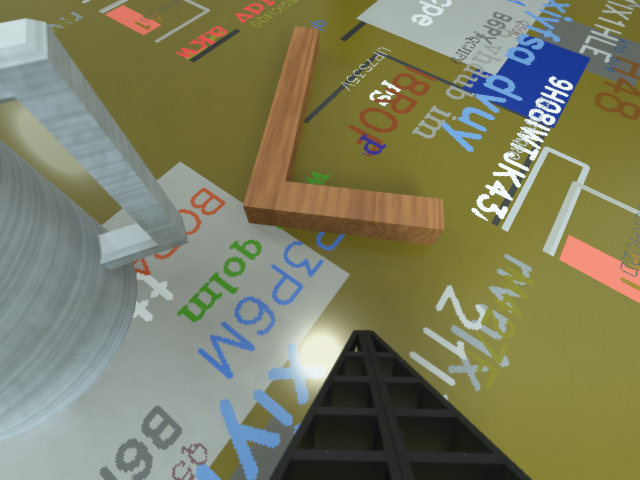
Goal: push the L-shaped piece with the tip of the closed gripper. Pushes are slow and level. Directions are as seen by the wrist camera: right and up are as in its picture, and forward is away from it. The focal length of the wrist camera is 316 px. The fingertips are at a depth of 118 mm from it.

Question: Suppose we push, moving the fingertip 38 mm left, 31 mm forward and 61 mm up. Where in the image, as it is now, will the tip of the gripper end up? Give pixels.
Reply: (272, 186)

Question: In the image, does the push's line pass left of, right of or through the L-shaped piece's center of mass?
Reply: Left of it

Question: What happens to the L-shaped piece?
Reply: It slides, and turns clockwise by about 10° (seen from above).
